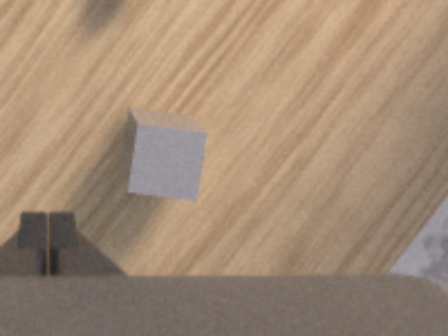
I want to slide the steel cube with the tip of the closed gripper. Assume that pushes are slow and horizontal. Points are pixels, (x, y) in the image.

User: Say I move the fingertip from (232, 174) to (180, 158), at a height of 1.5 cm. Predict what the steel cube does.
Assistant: It slides along with almost no turn.

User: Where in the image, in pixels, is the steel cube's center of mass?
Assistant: (161, 152)

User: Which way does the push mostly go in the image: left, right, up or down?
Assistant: left
